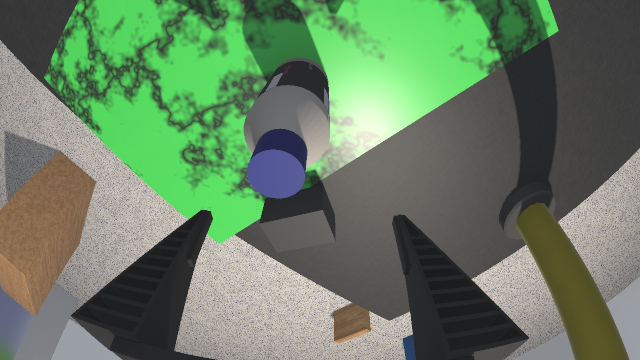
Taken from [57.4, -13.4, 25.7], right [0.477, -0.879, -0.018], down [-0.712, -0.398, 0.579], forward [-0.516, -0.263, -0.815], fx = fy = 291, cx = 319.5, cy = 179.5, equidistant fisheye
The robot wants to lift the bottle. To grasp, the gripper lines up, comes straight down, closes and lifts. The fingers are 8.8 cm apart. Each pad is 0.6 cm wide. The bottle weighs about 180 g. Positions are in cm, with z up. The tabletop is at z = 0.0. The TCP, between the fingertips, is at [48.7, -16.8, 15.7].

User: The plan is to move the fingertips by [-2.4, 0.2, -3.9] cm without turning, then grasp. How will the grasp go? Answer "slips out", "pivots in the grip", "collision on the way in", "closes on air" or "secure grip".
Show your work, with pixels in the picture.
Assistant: Open fingertips: [217, 196] and [355, 199]
Their height above the table: 11.8 cm
Way in: clear.
Between the pads: nothing. They close 1.7 cm to the side of it.
Answer: closes on air

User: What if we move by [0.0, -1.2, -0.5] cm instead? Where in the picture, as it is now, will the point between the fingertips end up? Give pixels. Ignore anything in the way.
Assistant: [323, 220]

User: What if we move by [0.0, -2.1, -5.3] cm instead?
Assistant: [336, 173]

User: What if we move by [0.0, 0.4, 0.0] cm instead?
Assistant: [292, 214]

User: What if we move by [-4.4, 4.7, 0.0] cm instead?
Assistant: [189, 235]

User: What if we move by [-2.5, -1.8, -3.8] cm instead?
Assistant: [312, 212]

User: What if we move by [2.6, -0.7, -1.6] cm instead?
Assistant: [340, 163]

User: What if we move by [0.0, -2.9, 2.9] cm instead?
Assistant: [356, 286]

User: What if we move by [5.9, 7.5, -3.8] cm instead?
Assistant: [220, 18]
